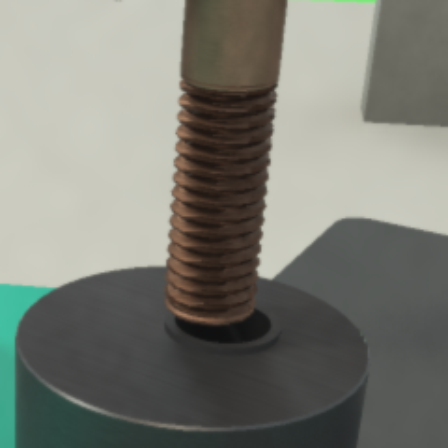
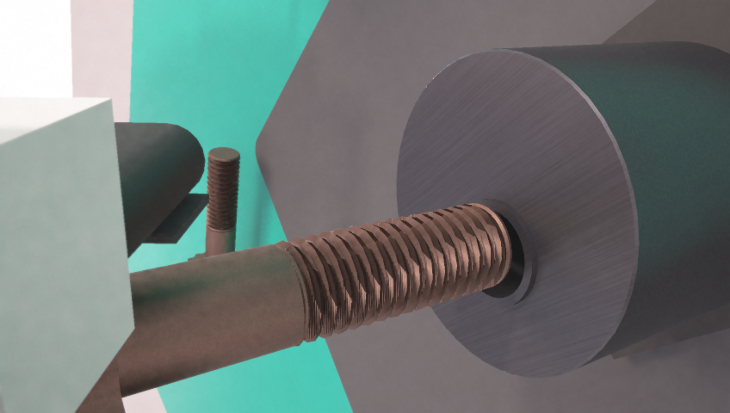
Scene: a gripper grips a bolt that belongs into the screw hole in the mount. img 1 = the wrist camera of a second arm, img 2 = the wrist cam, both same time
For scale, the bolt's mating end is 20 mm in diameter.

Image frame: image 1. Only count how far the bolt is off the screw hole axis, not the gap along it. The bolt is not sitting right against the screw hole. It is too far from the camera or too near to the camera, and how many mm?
Too near to the camera, by 1 mm.

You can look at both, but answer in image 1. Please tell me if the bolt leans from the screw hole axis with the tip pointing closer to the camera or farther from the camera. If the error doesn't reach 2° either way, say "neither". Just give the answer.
neither

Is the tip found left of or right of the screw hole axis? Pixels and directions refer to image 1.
Left

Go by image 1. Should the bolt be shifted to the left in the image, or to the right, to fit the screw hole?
It should be shifted to the right.
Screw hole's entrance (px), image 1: (222, 321)
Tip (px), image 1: (208, 306)
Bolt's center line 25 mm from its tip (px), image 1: (218, 197)
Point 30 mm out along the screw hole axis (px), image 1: (235, 191)
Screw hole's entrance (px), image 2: (490, 253)
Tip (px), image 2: (482, 244)
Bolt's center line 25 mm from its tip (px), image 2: (392, 266)
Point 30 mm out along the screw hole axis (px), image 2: (385, 281)
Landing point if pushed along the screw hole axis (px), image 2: (494, 241)
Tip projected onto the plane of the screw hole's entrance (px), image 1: (207, 321)
